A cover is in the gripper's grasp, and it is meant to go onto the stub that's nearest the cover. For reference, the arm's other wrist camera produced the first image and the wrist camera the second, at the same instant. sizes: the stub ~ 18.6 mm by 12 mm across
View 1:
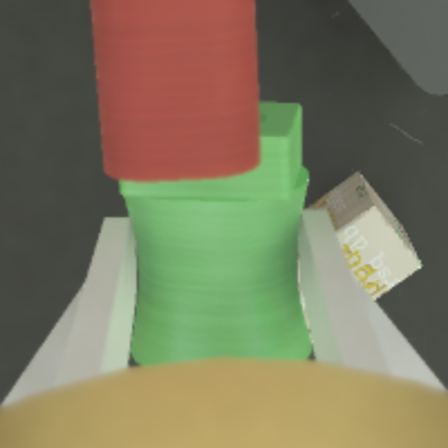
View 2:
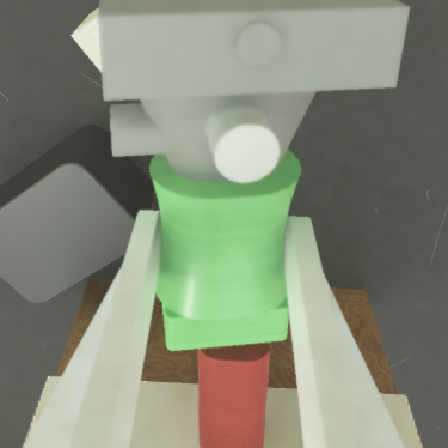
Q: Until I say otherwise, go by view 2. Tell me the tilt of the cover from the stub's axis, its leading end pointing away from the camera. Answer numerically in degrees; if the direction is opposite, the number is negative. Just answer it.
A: +1
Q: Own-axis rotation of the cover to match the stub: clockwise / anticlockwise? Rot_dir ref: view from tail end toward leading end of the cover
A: Clockwise
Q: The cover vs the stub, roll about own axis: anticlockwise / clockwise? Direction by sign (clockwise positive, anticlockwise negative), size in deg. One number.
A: -11
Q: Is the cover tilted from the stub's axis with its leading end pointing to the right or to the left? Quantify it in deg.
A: Left, 1°
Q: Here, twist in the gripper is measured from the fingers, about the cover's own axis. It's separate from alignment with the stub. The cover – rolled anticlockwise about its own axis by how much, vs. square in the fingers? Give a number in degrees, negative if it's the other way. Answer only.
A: +11
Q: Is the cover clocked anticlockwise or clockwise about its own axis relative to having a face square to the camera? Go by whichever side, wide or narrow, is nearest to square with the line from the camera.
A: Anticlockwise
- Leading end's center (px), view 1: (211, 118)
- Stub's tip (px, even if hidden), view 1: (187, 61)
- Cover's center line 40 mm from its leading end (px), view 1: (220, 333)
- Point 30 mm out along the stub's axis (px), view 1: (197, 228)
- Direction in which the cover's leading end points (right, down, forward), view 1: [-0.04, -0.97, -0.24]
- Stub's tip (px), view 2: (234, 341)
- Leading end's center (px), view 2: (220, 311)
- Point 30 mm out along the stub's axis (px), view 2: (236, 247)
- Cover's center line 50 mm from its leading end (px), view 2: (226, 132)
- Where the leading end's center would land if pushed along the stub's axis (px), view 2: (220, 341)
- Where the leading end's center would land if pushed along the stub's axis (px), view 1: (208, 60)
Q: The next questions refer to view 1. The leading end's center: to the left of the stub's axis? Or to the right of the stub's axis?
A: Right
